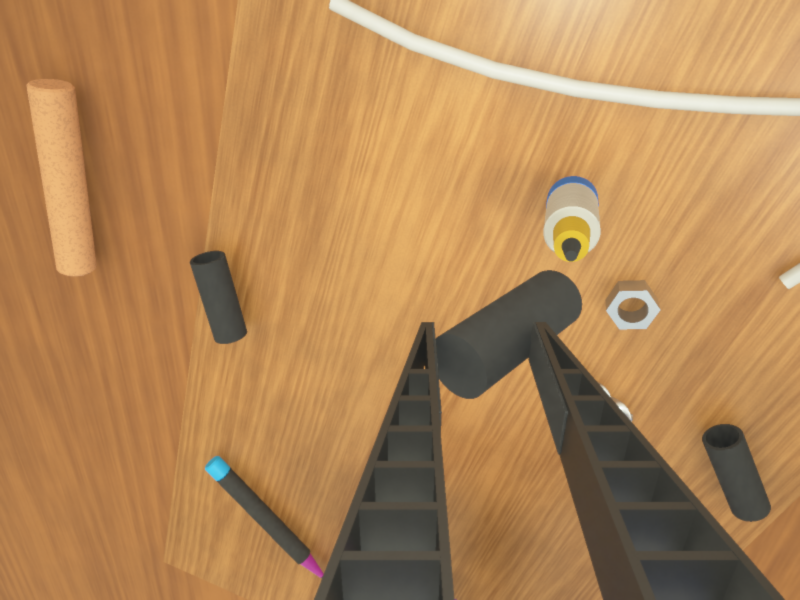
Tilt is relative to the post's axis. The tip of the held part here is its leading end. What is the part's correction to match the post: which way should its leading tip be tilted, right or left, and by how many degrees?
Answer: Left, 29 degrees

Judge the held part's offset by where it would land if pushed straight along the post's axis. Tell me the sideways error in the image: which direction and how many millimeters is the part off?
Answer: Left, 4 mm

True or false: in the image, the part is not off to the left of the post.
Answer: False
